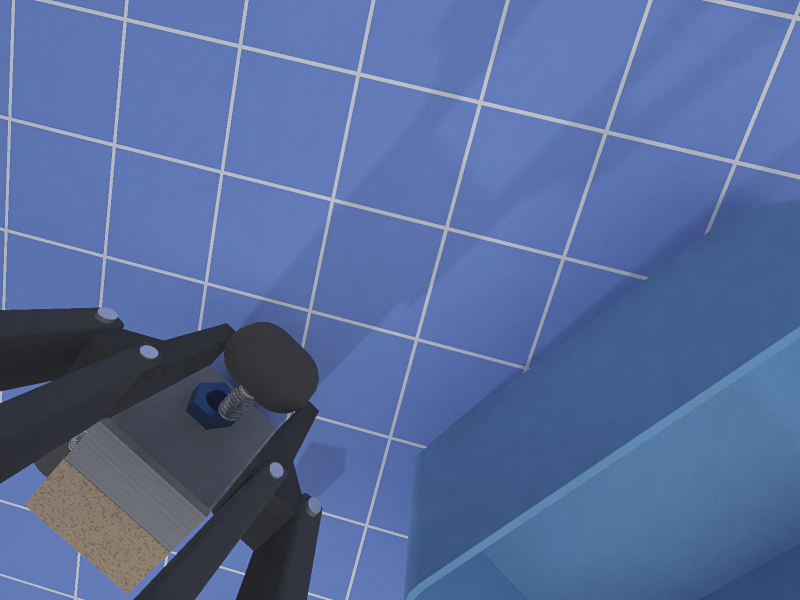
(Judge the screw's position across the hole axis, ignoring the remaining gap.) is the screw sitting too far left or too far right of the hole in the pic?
too far right

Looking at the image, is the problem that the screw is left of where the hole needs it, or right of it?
It's right of it.

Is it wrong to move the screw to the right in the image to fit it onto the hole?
Yes

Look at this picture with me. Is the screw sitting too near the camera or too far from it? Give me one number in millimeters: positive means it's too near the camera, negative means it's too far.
+2.6 mm
